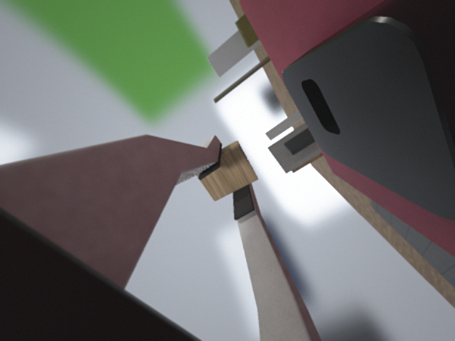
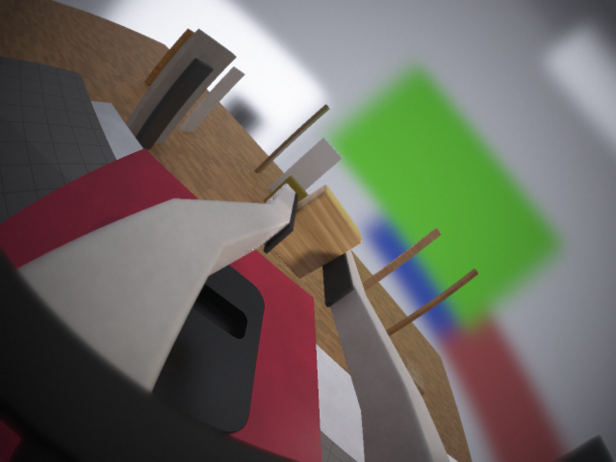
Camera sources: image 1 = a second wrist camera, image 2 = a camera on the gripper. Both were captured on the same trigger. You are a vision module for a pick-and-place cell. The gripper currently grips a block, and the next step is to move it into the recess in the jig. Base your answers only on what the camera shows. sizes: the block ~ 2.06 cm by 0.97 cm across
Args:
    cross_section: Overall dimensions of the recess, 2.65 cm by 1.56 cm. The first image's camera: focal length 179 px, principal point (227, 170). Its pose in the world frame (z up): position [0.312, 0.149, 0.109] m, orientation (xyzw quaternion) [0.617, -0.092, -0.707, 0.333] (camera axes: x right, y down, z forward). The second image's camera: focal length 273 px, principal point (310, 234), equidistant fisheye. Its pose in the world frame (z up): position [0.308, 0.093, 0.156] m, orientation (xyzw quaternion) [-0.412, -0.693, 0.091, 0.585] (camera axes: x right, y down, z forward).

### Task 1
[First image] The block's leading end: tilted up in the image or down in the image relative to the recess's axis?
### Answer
Down

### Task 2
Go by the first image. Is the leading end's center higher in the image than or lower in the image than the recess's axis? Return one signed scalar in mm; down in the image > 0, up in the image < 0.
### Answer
+1.5

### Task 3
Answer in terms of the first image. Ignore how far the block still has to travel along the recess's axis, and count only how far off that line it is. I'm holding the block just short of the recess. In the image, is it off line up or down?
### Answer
down

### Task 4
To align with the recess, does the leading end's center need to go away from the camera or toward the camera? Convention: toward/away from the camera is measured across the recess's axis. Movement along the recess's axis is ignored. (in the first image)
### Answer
Toward

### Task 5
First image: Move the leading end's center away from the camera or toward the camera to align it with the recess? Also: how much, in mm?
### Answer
1.9 mm toward

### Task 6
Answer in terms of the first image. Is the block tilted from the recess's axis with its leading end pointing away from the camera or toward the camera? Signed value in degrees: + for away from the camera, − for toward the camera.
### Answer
+4

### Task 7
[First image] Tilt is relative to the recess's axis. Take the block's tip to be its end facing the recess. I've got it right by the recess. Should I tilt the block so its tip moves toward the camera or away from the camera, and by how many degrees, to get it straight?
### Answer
Tip toward the camera, 4°

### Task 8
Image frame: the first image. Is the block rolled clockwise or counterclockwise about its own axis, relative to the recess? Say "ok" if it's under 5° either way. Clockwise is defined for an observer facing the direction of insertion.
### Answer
ok
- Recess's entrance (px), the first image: (320, 107)
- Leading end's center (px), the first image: (248, 159)
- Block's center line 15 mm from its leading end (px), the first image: (221, 173)
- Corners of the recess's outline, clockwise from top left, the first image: (299, 81), (314, 77), (343, 136), (324, 130)
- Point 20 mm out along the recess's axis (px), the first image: (279, 135)
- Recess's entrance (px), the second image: (221, 311)
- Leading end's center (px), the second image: (282, 252)
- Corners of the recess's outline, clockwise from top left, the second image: (200, 280), (248, 316), (243, 342), (188, 305)
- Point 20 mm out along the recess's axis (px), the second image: (252, 286)
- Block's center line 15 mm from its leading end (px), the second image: (319, 229)
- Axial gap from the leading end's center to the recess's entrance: 38.0 mm
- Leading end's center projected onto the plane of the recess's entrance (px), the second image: (218, 306)
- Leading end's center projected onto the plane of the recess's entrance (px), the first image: (320, 111)
